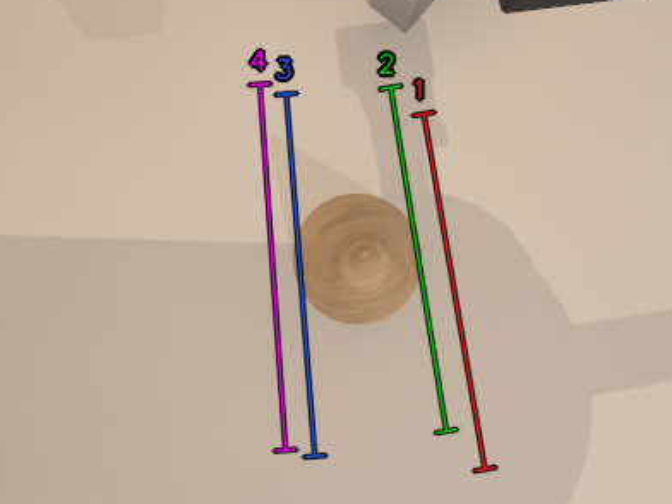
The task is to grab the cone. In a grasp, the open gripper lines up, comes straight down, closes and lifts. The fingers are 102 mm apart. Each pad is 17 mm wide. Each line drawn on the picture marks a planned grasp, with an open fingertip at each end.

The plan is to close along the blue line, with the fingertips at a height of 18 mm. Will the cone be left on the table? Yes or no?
Yes
